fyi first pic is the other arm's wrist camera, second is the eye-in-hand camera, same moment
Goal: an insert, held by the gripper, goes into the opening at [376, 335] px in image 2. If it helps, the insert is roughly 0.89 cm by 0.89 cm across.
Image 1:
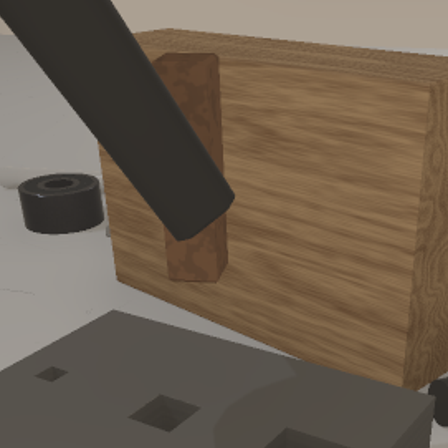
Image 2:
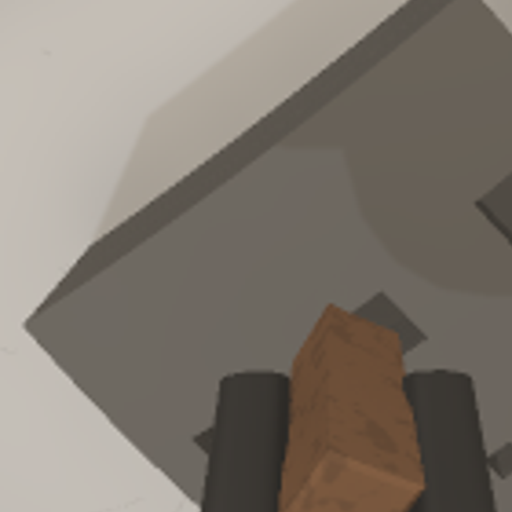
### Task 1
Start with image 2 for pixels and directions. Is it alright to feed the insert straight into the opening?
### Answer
No. Roll the insert 22° clockwise, as seen from its back end. Shift the insert 4 mm right and 10 mm away from the camera. Then guide it straight in.
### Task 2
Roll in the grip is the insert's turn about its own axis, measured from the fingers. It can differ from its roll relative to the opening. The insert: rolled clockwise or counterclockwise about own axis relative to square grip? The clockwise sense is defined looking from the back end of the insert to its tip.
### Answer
clockwise
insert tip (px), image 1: (199, 273)
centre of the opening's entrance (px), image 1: (164, 412)
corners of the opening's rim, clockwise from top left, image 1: (127, 417), (160, 393), (201, 407), (169, 431)
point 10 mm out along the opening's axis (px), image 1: (159, 365)
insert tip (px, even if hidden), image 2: (345, 346)
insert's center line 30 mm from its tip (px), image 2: (350, 480)
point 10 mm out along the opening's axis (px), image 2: (379, 365)
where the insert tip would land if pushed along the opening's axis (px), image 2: (345, 275)
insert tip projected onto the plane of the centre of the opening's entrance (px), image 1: (208, 392)
